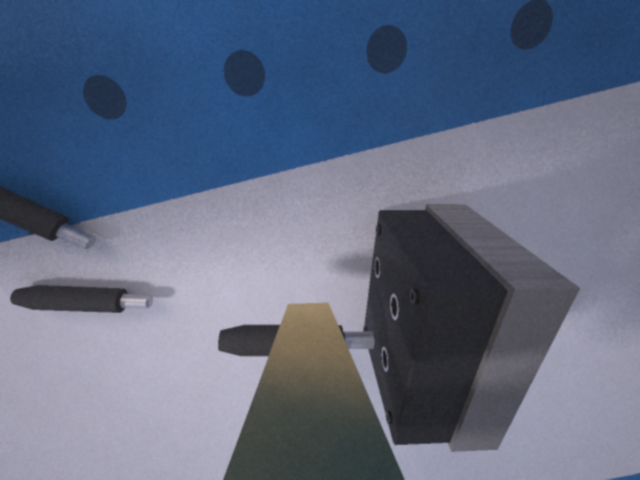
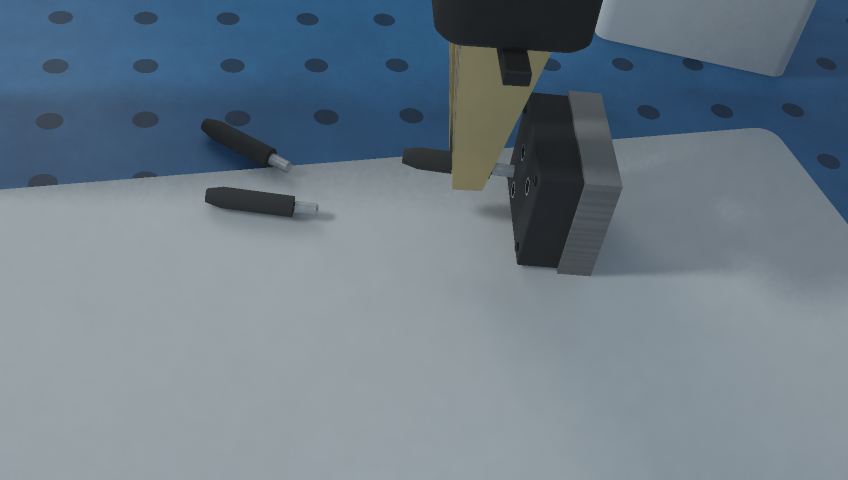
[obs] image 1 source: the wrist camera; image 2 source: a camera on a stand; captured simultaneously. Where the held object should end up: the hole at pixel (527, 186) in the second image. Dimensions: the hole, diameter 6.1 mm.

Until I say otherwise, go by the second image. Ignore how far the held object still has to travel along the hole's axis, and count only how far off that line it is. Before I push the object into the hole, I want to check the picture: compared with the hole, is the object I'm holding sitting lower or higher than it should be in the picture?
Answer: higher
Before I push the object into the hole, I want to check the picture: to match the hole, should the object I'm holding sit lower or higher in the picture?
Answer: lower
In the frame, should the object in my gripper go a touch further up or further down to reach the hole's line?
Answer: down
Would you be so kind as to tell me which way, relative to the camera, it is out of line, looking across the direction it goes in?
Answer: Away from the camera
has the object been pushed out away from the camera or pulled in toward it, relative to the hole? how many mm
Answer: pushed out away from the camera, 6.7 mm
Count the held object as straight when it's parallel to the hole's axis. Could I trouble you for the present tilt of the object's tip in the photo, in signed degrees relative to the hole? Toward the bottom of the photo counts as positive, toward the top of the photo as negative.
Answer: +3°
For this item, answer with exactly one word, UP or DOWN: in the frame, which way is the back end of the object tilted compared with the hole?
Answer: UP
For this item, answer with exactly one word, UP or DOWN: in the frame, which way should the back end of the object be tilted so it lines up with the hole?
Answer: DOWN
